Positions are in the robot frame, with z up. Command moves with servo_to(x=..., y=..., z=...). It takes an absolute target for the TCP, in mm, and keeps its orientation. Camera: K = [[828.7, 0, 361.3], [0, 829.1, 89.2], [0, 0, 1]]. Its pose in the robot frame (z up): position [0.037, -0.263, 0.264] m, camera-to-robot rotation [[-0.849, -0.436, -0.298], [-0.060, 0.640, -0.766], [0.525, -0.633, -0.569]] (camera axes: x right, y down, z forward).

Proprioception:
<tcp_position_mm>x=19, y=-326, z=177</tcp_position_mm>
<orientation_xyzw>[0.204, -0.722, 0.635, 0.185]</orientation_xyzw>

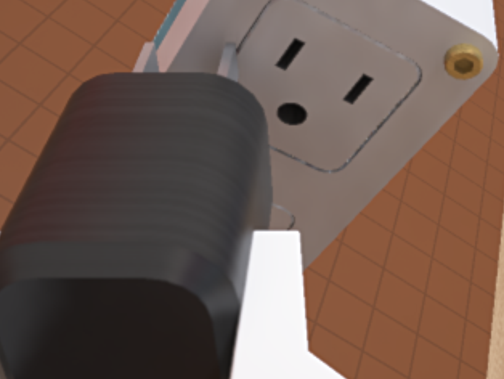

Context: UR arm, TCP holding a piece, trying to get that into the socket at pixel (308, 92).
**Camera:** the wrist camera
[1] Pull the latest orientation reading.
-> [0.204, -0.722, 0.635, 0.185]
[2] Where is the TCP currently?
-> x=19, y=-326, z=177
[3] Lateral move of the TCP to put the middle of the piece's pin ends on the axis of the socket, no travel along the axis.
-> servo_to(x=3, y=-326, z=185)
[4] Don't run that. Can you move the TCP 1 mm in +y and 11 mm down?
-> servo_to(x=19, y=-325, z=166)
